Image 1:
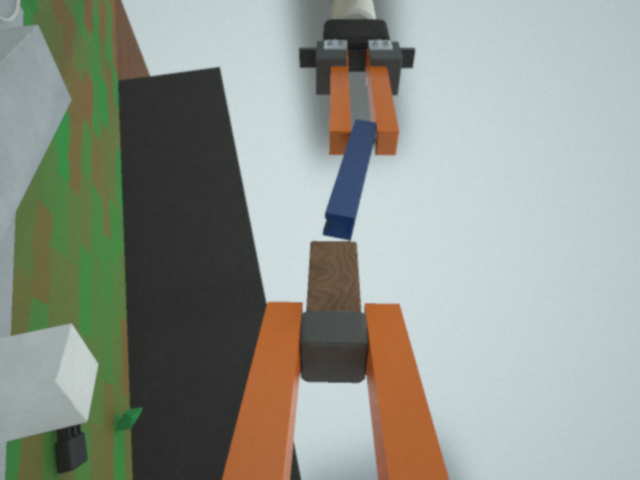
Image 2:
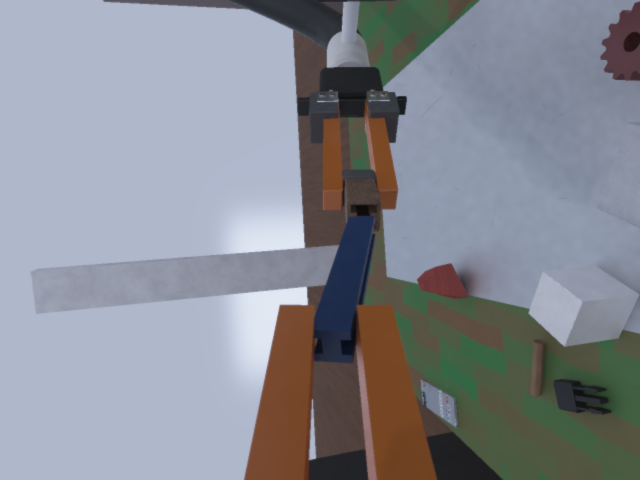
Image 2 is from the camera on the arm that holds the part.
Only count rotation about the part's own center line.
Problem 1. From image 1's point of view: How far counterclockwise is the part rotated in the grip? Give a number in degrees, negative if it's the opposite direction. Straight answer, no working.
-5
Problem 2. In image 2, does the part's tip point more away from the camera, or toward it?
away
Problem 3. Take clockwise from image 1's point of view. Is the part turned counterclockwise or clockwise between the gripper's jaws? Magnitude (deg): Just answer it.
clockwise, 5°
